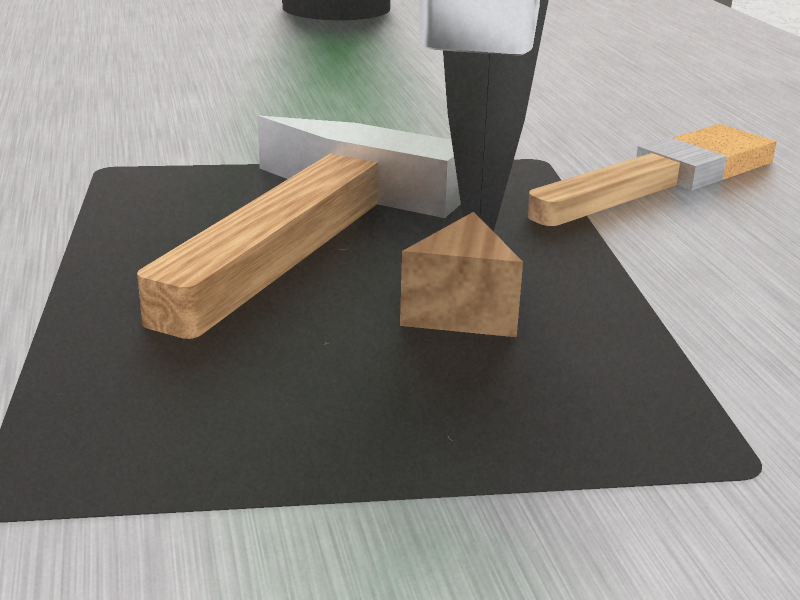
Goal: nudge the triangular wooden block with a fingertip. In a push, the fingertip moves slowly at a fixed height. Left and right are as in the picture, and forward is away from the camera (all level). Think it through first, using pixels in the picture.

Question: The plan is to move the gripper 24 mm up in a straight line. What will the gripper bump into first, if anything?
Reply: Path of the gripper's tip: [479, 230] to [482, 180]
Height above the table: 5 mm to 29 mm
Nothing is in the way.
Answer: Nothing
